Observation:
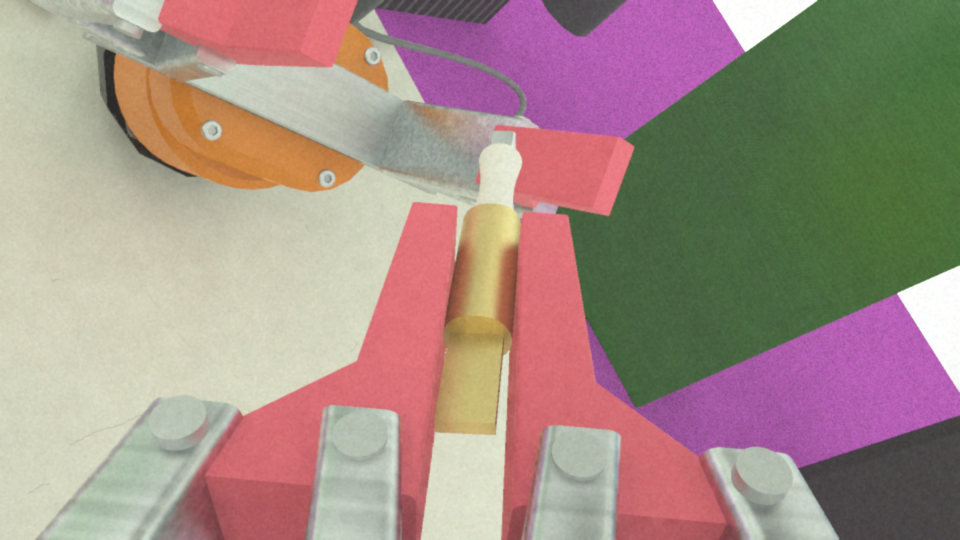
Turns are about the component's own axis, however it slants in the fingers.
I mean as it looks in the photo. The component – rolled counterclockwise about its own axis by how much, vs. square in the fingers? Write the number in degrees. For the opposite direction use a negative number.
6
